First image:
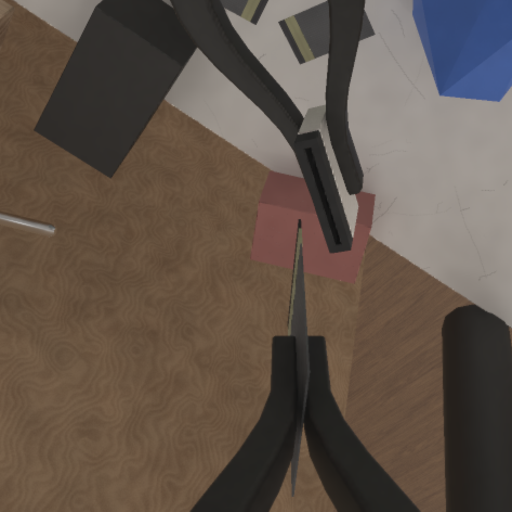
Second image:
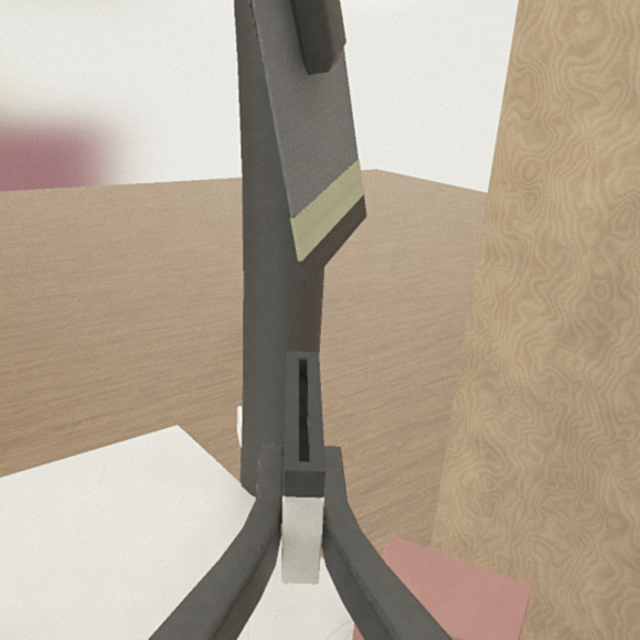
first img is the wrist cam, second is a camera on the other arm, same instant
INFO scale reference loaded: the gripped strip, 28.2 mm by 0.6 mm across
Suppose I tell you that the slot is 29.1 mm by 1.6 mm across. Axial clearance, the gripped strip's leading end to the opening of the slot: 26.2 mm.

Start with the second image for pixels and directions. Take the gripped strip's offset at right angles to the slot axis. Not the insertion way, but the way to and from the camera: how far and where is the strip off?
4 mm too far from the camera
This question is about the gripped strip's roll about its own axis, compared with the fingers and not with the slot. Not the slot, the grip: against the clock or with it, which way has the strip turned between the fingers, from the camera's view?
with
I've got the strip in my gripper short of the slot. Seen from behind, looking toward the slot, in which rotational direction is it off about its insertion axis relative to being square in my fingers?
Clockwise
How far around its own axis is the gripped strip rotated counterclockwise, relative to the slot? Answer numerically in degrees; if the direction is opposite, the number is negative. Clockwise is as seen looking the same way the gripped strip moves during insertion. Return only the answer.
-22
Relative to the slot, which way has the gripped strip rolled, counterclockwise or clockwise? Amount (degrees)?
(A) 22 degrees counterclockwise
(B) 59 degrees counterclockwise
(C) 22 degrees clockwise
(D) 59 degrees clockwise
C
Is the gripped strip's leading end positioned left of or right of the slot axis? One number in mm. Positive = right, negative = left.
4
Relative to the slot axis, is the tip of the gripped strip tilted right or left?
Right
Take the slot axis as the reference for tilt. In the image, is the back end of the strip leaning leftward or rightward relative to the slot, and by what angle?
Leftward, 11°
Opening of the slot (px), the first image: (323, 198)
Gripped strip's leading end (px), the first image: (294, 272)
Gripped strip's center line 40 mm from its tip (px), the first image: (298, 403)
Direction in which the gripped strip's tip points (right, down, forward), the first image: [-0.01, -0.45, 0.89]
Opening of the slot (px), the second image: (303, 403)
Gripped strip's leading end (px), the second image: (338, 248)
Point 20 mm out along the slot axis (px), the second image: (307, 294)
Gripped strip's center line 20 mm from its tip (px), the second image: (318, 116)
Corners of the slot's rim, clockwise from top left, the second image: (298, 357), (307, 358), (309, 460), (299, 460)
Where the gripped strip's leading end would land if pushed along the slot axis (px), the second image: (330, 390)
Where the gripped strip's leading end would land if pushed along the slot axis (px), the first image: (311, 214)
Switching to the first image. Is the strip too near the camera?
No
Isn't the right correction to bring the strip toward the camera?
Yes
